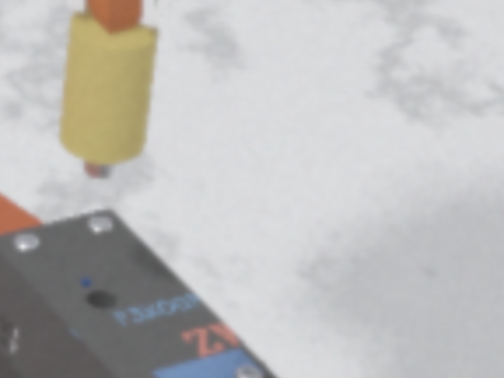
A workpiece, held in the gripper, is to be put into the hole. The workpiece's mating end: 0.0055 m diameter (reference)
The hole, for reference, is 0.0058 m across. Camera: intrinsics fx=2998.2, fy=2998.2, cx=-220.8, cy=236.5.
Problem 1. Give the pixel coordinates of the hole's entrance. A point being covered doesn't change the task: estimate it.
[101, 299]
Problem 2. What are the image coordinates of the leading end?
[98, 170]
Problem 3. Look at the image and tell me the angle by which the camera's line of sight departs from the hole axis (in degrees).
55.3°
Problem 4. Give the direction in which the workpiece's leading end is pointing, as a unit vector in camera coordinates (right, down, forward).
[-0.02, 0.80, 0.60]
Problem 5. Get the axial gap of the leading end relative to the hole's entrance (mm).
28.3 mm
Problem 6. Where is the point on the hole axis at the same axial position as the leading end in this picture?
[116, 170]
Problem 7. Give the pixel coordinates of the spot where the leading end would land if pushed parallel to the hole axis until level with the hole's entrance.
[84, 300]
